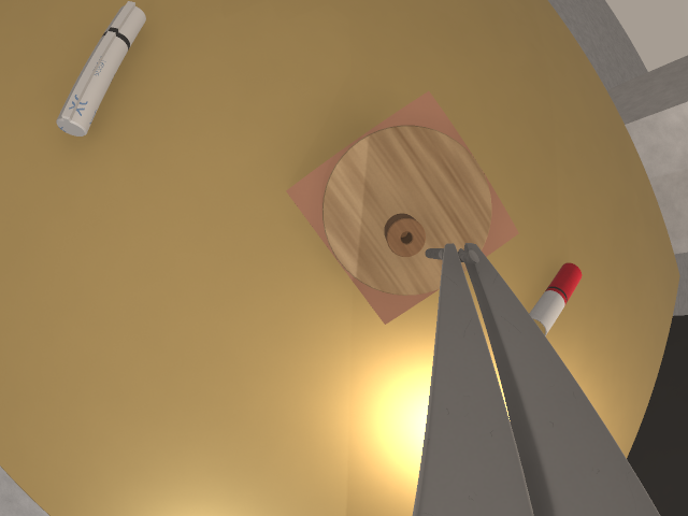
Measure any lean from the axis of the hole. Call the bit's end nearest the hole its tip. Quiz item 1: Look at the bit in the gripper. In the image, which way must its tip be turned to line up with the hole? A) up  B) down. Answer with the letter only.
A

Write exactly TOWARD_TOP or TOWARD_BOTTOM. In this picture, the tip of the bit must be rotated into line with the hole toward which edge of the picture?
TOWARD_TOP

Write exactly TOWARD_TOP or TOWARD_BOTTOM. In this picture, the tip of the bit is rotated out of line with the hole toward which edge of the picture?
TOWARD_BOTTOM

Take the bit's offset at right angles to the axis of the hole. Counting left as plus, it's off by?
-9.7 mm

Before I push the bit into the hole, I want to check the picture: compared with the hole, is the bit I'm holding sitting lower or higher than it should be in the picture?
lower
